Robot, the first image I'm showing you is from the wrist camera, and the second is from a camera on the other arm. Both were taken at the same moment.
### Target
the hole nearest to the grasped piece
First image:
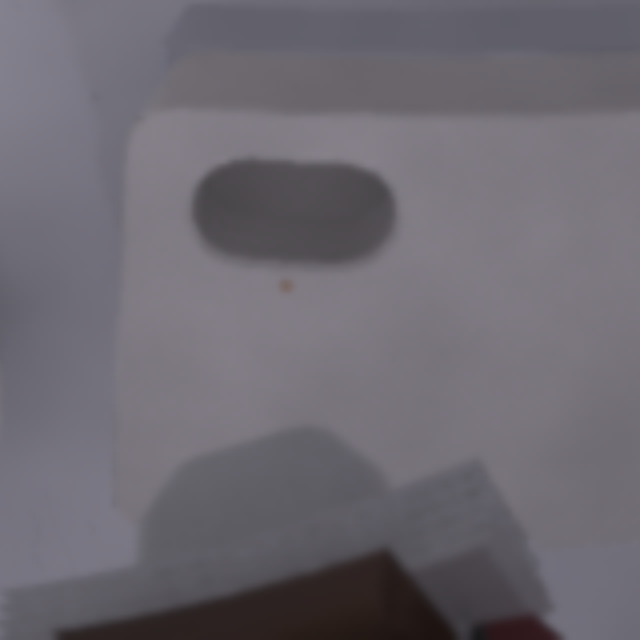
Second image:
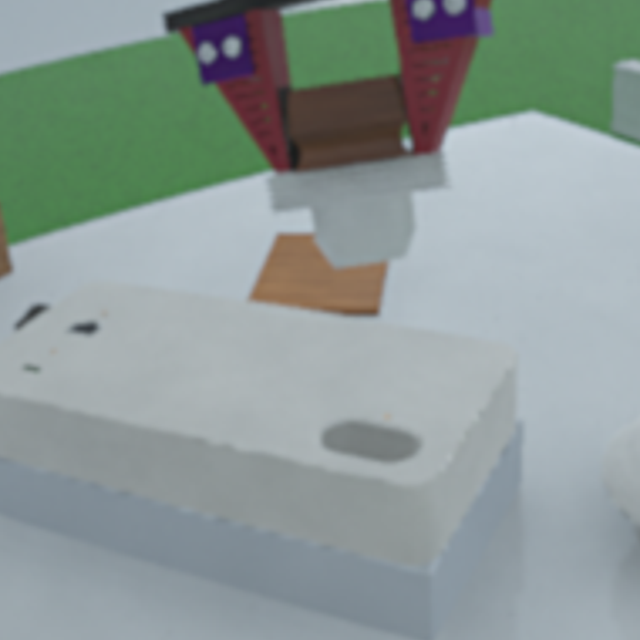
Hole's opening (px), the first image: (292, 215)
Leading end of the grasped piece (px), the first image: (258, 469)
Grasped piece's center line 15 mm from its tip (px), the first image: (269, 572)
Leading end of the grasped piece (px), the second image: (370, 260)
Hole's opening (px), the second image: (369, 438)
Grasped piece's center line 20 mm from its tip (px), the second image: (359, 186)
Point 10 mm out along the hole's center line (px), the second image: (367, 408)
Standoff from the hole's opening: 50 mm
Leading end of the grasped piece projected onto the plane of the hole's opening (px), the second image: (378, 420)
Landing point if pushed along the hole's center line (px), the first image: (298, 271)
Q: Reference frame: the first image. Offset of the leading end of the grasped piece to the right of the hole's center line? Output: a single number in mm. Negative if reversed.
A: 2
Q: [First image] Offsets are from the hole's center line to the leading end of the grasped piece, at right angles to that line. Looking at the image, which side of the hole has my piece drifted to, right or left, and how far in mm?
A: Right, 2 mm
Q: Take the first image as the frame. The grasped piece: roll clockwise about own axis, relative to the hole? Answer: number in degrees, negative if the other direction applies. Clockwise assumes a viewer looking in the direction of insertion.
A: -26
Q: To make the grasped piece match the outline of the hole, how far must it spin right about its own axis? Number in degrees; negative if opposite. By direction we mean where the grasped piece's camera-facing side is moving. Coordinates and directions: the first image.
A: 26
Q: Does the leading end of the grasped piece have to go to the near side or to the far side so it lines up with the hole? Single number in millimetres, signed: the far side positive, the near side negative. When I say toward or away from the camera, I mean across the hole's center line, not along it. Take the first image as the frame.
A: -9
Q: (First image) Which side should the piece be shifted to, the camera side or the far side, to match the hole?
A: The camera side, 9 mm.
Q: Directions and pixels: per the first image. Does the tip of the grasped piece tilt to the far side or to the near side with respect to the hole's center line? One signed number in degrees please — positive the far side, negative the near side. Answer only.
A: -11
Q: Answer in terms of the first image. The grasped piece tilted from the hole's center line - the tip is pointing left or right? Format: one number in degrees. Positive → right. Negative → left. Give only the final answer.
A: -13
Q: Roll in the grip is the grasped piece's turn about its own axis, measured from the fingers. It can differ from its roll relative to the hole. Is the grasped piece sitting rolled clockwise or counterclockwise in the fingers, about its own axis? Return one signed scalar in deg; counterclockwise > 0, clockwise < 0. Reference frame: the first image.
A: 25
